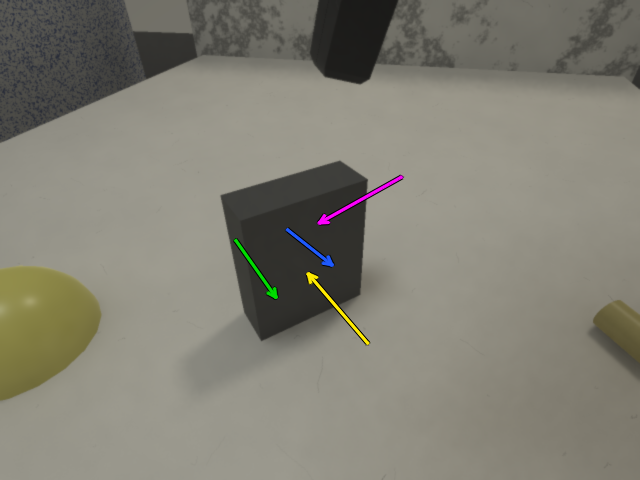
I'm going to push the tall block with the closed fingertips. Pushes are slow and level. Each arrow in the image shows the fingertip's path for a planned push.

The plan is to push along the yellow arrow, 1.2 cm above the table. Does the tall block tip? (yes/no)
no
